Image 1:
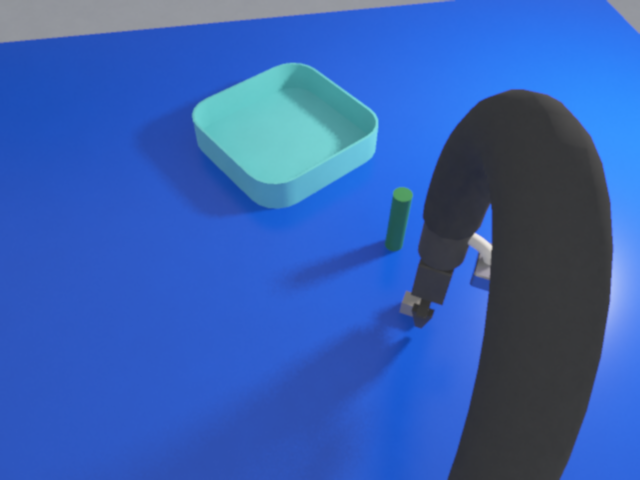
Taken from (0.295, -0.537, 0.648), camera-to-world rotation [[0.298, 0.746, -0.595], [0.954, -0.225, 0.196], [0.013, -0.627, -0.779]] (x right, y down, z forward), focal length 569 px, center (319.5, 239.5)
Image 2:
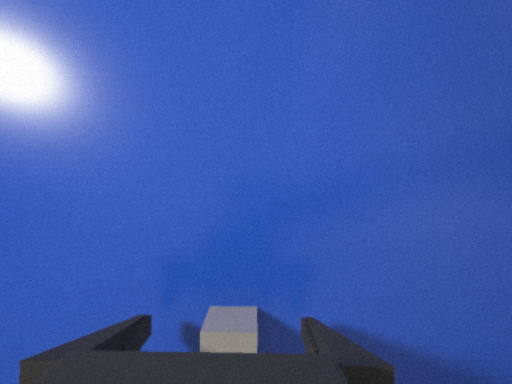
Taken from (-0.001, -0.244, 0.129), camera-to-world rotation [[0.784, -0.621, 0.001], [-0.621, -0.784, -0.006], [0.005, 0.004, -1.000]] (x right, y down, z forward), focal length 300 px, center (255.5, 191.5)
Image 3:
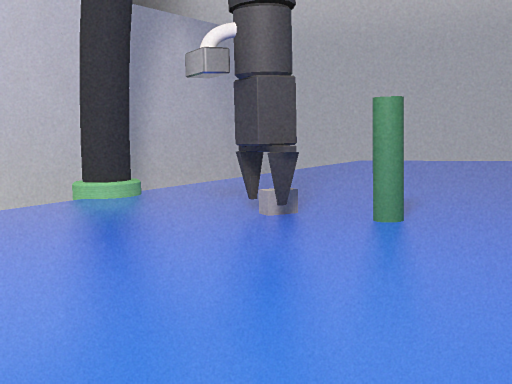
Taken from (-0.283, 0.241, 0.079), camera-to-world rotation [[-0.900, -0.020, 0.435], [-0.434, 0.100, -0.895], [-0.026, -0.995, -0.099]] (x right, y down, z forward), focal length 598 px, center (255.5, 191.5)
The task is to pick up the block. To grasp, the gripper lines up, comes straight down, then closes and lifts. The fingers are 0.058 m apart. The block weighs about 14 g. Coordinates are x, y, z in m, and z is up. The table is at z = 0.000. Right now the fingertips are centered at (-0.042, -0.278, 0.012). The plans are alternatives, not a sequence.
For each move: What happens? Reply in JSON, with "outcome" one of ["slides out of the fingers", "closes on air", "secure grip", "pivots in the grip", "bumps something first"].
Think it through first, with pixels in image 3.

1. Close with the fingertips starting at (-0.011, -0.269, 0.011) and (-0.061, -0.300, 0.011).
Open fingertips: (234, 203) and (292, 201)
Their height above the table: 0.011 m
Way in: a finger hits the block at (294, 189).
Answer: {"outcome": "bumps something first"}

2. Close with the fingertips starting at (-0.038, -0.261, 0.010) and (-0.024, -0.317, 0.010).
Open fingertips: (254, 206) and (266, 199)
Their height above the table: 0.010 m
Way in: clear.
The fingers overlap it by 0.014 m from their tips.
They meet a corner or a slope.
That's too steep for friction to hold.
Answer: {"outcome": "slides out of the fingers"}
